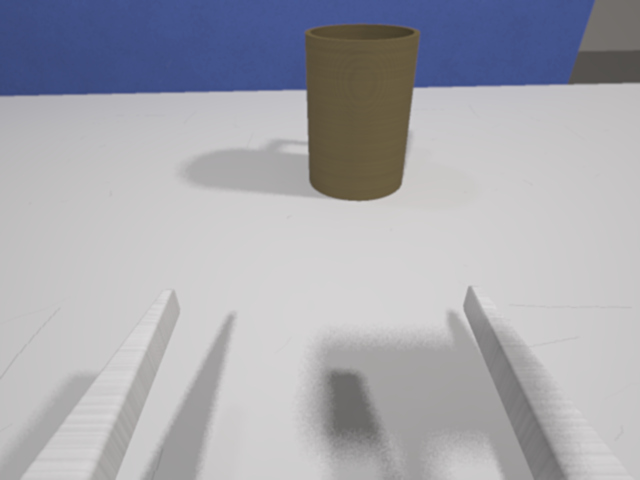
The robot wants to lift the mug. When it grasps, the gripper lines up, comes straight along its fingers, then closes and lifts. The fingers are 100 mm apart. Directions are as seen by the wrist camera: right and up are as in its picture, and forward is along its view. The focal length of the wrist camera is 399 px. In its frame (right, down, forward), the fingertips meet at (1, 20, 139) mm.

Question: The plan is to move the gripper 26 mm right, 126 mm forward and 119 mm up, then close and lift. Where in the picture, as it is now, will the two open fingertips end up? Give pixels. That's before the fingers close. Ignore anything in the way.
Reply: (284, 91) and (435, 89)

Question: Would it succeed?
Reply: Yes

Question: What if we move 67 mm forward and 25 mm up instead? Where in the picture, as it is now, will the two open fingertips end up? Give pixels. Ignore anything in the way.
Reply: (224, 232) and (418, 229)

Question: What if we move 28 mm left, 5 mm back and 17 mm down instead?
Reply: (89, 352) and (387, 349)
